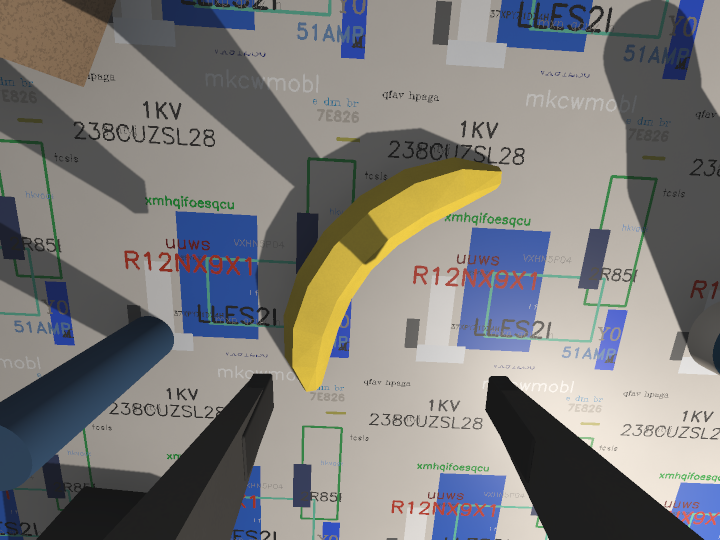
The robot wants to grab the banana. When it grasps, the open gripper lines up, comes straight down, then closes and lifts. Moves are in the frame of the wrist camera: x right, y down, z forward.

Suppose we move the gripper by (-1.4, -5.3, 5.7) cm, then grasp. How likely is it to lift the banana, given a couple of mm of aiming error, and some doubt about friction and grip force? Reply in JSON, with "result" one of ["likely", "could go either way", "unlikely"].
{"result": "likely"}

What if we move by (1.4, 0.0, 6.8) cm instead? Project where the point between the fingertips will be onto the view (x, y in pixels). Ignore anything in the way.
(399, 349)

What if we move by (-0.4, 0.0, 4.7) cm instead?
(367, 359)
